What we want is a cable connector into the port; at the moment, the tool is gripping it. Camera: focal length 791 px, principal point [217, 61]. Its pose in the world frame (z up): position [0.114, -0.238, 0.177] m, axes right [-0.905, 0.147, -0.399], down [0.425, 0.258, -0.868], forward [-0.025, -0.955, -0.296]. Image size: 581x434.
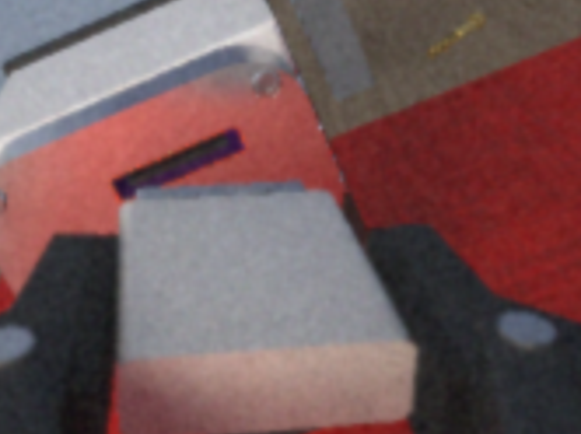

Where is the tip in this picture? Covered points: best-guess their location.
[220, 197]

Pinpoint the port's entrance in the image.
[178, 164]

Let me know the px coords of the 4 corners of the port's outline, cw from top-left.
[109, 180], [236, 125], [246, 149], [121, 203]

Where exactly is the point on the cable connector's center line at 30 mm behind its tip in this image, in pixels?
[253, 327]

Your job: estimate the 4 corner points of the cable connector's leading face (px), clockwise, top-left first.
[136, 187], [302, 179], [301, 206], [137, 214]

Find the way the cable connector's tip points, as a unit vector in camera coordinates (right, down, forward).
[-0.11, -0.29, 0.95]

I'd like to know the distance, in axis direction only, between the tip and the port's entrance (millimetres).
25 mm

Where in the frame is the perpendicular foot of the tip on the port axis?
[181, 239]

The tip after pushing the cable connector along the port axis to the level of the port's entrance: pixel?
[210, 129]

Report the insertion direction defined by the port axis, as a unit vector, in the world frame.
[-0.09, -1.00, 0.00]

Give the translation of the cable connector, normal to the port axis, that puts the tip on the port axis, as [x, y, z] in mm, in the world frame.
[7.7, -0.7, -3.7]

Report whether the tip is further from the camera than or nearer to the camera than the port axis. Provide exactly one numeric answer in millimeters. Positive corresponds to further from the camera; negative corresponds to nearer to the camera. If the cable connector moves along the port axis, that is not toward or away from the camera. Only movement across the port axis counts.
-6

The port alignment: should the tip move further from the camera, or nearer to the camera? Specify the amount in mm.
Further, 6 mm

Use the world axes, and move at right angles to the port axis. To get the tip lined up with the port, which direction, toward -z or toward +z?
-z

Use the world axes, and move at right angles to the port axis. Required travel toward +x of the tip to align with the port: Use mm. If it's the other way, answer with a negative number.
8

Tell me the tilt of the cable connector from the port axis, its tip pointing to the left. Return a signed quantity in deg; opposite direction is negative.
3

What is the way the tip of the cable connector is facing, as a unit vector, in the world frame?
[-0.05, -1.00, 0.02]

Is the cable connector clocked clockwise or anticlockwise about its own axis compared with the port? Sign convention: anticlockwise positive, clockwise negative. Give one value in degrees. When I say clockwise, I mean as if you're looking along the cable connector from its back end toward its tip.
-24

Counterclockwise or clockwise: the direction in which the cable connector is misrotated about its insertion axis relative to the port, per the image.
clockwise
